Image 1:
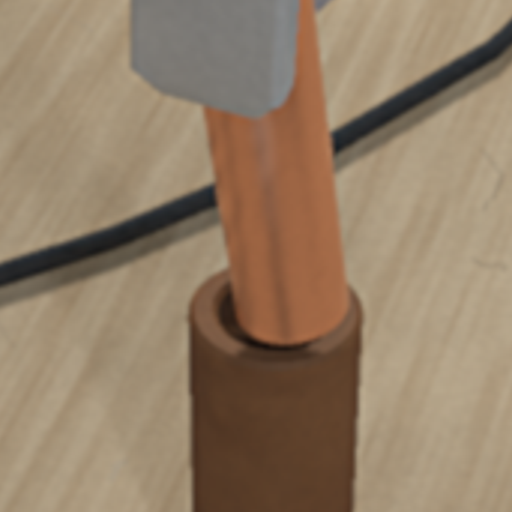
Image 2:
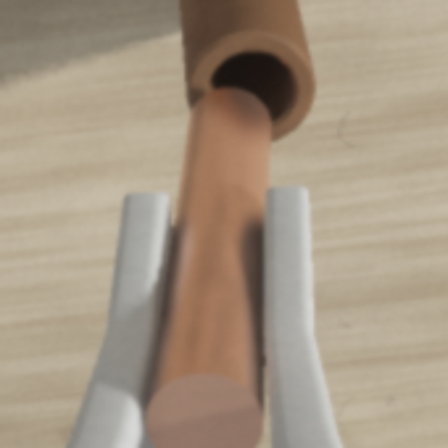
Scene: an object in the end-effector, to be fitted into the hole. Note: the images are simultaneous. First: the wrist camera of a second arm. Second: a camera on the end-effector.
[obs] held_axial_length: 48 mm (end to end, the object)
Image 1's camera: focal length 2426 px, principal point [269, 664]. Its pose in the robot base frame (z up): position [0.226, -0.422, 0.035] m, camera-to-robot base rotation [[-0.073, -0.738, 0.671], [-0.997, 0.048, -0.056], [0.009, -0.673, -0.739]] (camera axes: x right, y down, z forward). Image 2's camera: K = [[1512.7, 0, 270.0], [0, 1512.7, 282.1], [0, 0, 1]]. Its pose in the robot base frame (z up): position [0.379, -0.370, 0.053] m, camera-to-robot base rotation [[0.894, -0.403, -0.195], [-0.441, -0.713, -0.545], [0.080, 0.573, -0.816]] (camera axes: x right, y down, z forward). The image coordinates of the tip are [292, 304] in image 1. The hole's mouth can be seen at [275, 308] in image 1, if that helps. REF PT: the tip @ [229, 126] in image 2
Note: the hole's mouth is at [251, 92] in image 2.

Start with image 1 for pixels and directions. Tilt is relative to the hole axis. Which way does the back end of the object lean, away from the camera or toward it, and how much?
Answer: Toward the camera, 3 degrees.
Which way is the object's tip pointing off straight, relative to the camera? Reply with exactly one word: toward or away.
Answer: away
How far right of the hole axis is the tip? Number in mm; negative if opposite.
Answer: 1
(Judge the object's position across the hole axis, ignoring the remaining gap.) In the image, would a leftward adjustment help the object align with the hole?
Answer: Yes
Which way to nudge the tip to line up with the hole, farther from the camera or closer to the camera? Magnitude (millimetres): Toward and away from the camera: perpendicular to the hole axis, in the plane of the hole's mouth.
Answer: Farther, 3 mm
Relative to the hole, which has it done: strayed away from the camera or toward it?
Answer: toward
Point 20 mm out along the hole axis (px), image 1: [279, 61]
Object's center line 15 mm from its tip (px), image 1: [267, 126]
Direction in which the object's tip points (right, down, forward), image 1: [0.11, 0.63, 0.77]
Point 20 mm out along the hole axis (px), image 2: [268, 206]
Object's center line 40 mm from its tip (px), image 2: [210, 360]
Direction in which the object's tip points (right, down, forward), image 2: [0.01, -0.49, 0.87]
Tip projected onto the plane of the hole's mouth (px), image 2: [227, 112]
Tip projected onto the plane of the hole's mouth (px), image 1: [291, 335]
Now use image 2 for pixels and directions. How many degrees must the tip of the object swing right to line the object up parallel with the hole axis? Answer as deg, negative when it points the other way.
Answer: -5
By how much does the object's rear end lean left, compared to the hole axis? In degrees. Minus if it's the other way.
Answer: 5
